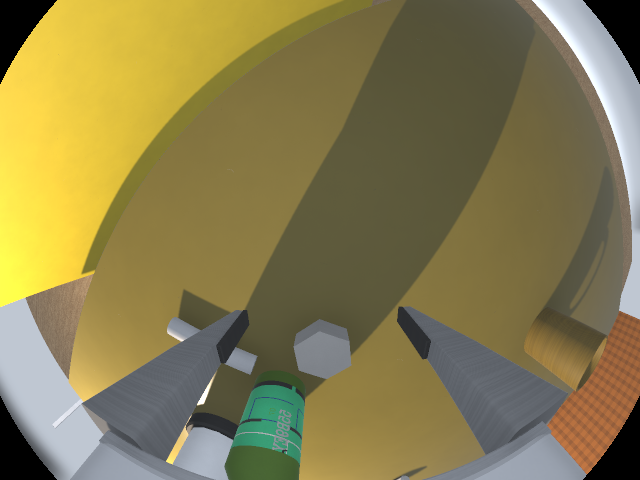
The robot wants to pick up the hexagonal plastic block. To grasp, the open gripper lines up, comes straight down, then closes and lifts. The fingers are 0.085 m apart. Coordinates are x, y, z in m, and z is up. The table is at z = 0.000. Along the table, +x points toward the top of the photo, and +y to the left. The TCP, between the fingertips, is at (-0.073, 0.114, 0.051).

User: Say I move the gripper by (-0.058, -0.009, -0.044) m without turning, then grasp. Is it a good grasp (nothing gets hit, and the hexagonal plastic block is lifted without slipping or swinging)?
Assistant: Yes.

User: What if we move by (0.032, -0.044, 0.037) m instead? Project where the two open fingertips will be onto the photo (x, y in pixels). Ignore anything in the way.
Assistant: (328, 289) and (508, 272)

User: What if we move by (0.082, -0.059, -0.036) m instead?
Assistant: (347, 177) and (455, 182)
